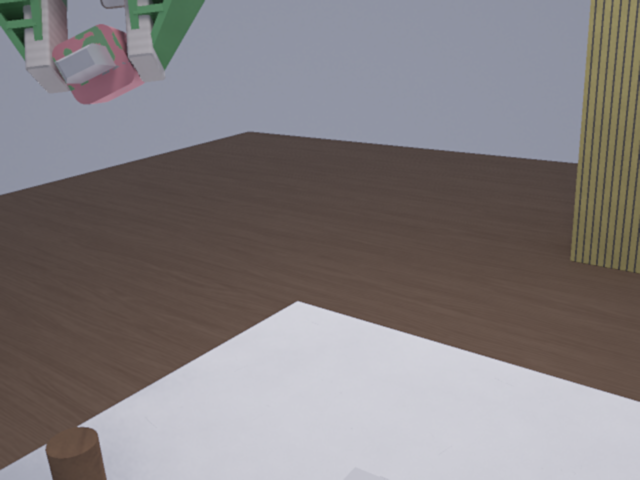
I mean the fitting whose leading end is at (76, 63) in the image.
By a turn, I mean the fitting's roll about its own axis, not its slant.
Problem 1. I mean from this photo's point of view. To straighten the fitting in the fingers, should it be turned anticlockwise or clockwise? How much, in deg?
clockwise, 19 degrees
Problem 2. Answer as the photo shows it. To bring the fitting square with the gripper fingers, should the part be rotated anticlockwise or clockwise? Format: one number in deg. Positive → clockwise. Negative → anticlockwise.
+19
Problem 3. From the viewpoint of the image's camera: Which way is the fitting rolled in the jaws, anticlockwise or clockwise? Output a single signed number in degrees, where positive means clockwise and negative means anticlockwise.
-19
